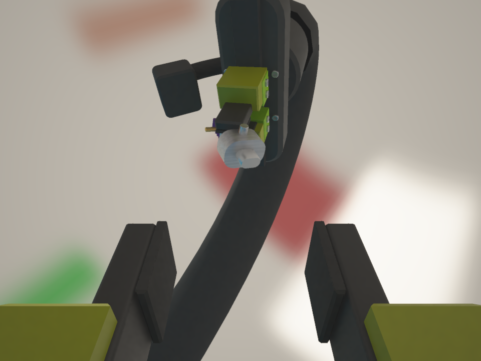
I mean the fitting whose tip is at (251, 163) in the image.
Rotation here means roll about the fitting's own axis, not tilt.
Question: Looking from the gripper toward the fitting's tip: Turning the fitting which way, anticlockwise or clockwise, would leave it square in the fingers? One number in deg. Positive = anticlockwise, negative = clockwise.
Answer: -15.4
